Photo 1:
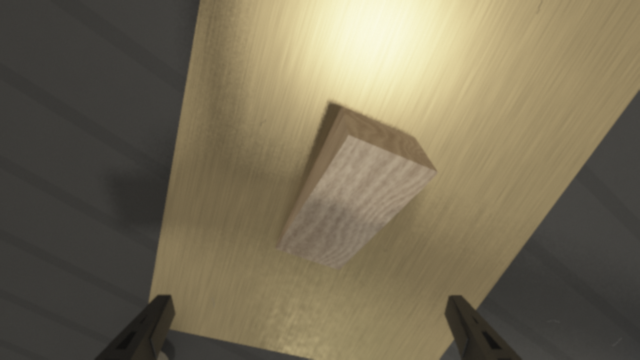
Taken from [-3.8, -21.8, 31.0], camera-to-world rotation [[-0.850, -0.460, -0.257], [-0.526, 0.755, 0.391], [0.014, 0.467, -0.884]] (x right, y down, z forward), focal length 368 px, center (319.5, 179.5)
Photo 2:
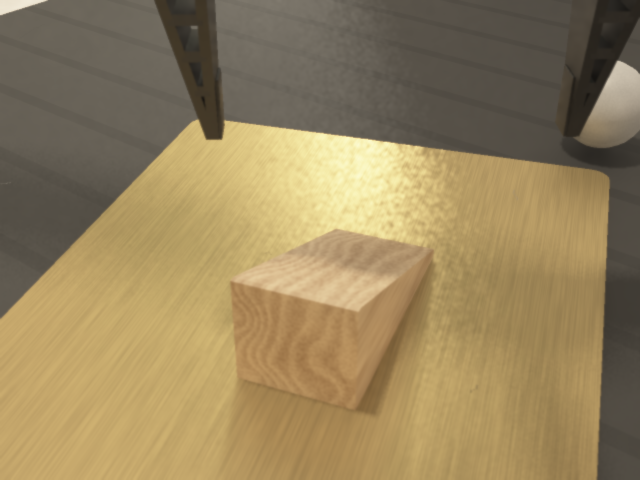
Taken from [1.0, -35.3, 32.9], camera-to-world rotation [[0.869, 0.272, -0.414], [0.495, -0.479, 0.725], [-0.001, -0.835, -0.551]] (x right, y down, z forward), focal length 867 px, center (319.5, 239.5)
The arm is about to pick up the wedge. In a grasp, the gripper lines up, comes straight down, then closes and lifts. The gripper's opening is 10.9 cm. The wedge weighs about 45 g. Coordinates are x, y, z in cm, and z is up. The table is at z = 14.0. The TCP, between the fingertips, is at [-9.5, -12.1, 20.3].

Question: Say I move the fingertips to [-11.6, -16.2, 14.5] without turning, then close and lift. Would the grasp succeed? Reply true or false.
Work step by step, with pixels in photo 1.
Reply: Open fingertips: [281, 179] and [494, 181]
Their height above the table: 0.5 cm
Way in: clear.
The fingers overlap it by 2.7 cm from their tips.
Width at the pads: 4.3 cm
Once gripped, the pads press on it about 15° from head-on.
Weight: about 45 g
Center of mass: [352, 188], 0.1 cm horizontally from the middle of where it's gripped
The pads can hold that.
Answer: true

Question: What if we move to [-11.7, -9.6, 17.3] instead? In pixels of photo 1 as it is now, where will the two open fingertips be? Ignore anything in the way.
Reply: [215, 304] and [428, 304]

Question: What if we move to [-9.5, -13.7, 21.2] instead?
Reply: [181, 295] and [483, 296]
